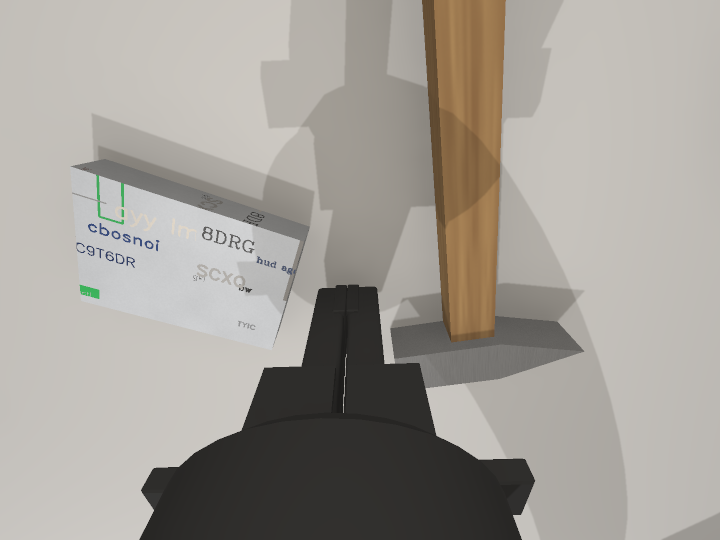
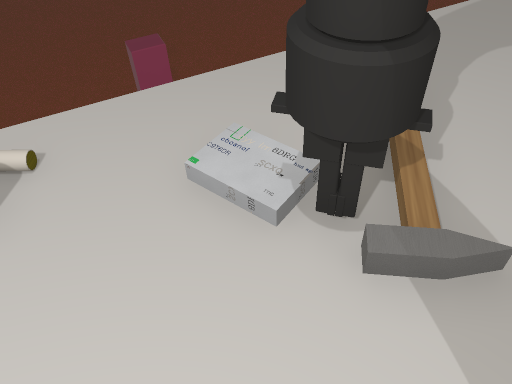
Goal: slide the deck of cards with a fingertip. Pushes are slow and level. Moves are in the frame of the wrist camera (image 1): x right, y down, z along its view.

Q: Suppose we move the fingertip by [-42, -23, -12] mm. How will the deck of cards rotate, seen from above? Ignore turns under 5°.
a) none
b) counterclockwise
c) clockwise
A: b

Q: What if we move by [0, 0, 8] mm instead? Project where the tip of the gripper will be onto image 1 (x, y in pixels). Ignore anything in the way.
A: [349, 303]

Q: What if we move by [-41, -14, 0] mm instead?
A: [267, 276]
